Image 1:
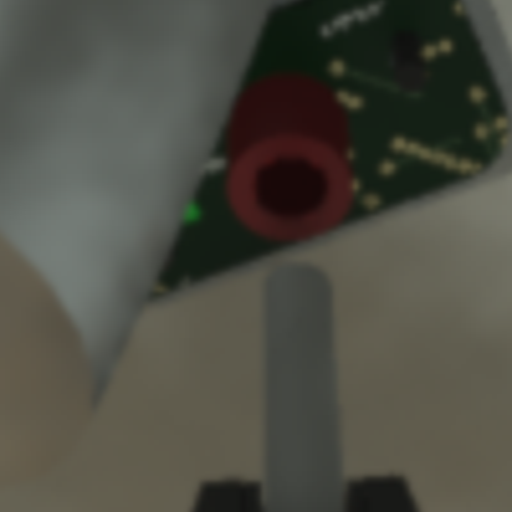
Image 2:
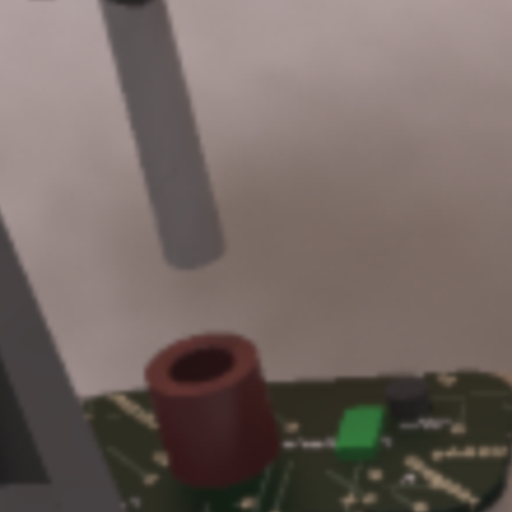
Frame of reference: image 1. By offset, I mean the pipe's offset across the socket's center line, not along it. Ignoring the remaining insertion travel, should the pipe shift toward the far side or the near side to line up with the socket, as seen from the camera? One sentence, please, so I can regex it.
It should shift toward the near side.

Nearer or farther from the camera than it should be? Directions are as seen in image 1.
farther
